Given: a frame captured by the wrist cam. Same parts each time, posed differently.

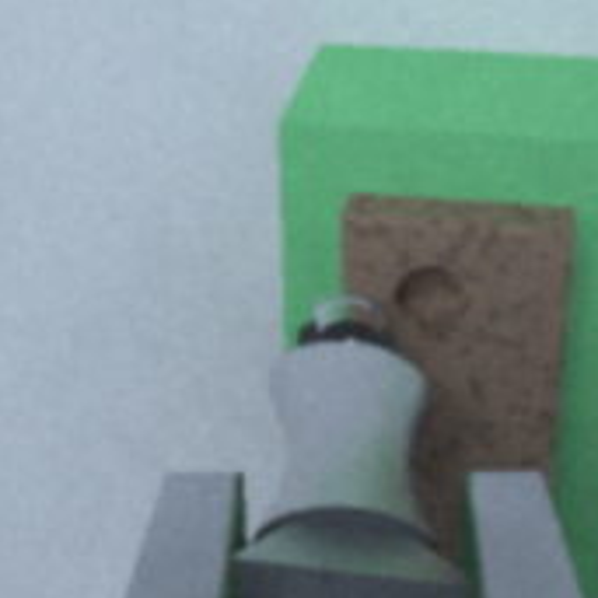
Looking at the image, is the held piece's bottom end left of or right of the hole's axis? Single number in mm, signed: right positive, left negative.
-10
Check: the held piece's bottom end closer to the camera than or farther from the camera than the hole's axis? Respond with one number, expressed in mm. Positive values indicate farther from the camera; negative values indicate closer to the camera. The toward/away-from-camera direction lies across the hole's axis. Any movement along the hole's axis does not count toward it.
3
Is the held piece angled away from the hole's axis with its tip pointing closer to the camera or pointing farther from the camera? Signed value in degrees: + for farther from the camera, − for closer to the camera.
2
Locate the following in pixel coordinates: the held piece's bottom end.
(347, 314)

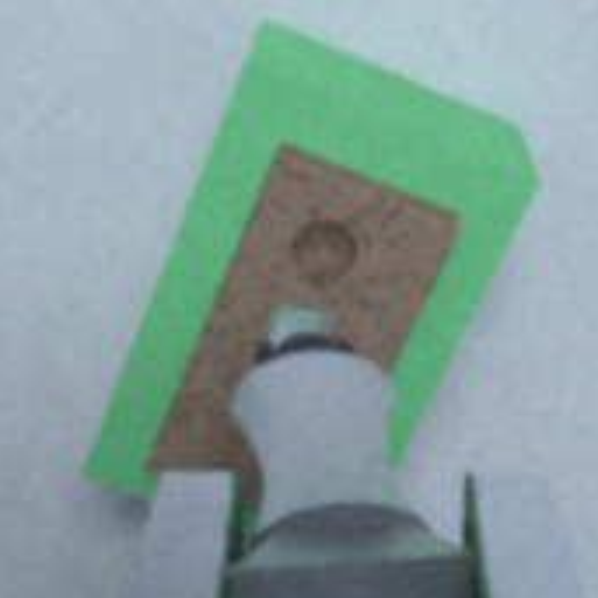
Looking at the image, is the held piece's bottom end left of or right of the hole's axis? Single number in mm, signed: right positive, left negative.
-2
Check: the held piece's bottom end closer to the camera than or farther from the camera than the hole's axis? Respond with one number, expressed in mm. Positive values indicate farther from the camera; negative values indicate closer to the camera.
0
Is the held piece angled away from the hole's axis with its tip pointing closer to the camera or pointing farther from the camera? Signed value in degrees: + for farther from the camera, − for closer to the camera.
-2
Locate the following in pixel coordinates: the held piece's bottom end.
(300, 330)

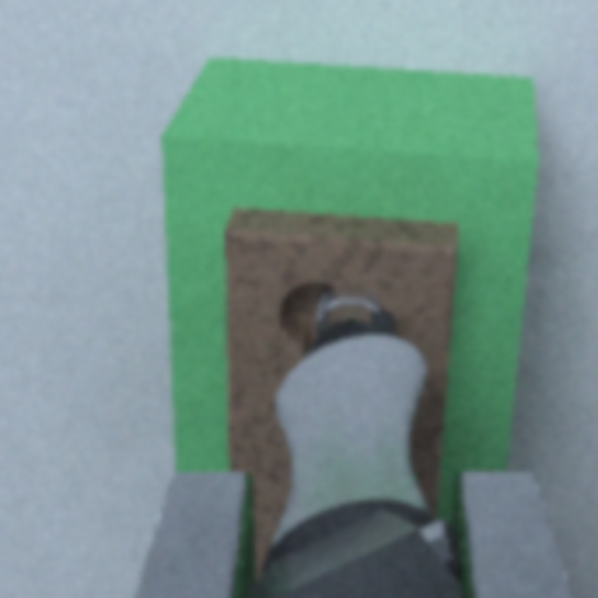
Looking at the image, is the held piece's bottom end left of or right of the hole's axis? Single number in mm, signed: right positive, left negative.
4
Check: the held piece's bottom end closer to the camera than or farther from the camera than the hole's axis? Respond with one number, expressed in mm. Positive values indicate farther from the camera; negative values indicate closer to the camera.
-2
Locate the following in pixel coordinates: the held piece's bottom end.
(350, 314)

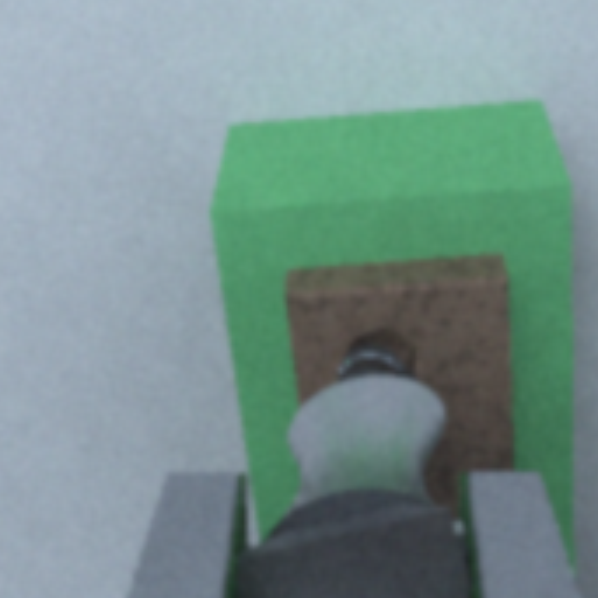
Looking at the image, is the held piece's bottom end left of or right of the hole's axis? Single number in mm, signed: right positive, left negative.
-1
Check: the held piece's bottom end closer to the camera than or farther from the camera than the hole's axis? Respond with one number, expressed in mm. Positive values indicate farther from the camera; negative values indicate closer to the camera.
-1
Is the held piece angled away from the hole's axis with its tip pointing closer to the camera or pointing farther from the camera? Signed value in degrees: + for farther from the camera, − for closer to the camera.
12
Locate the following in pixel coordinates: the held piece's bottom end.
(372, 375)

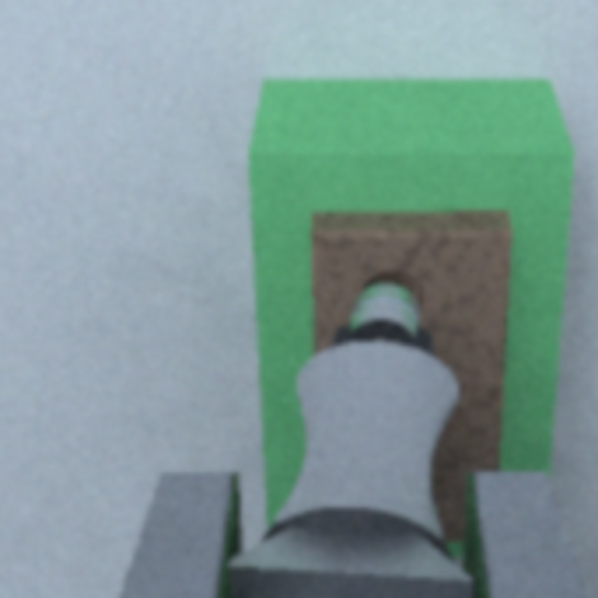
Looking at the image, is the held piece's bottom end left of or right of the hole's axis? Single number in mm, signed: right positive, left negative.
-1
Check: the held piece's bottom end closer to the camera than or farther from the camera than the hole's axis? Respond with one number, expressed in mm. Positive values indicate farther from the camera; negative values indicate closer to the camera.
-13
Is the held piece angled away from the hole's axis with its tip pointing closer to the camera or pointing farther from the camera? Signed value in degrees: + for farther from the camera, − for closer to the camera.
0
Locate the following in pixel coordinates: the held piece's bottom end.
(387, 313)

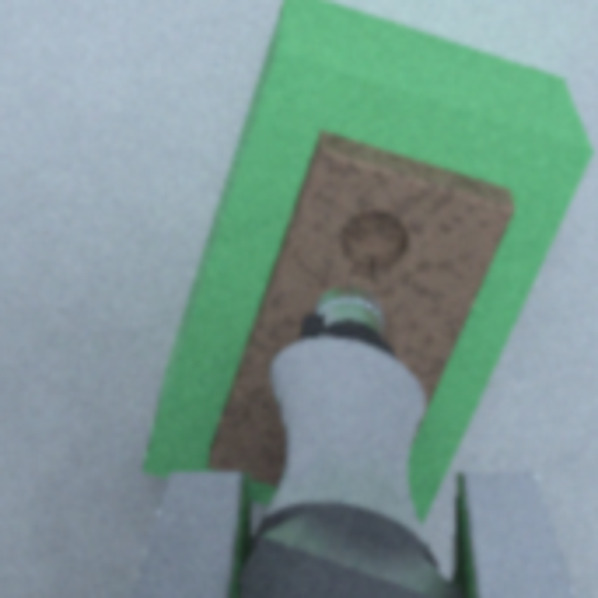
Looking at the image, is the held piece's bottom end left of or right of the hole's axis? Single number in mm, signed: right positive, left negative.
-4
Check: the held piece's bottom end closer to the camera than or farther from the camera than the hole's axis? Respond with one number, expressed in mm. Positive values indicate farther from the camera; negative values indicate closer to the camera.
-1
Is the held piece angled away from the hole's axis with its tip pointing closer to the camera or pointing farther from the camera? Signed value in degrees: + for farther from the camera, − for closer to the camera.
0
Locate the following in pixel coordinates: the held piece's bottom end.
(348, 314)
